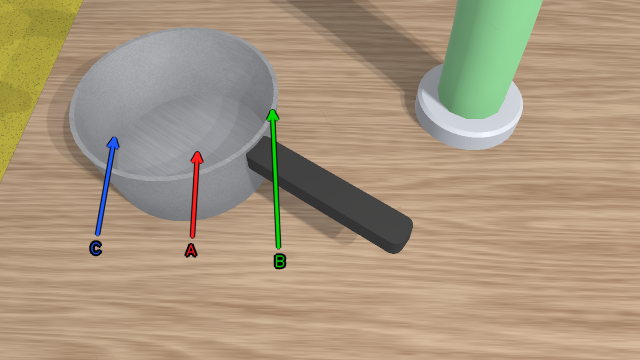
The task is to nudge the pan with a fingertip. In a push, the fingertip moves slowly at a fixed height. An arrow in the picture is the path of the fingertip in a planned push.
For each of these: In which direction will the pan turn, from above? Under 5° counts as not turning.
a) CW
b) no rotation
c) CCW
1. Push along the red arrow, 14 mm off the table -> b
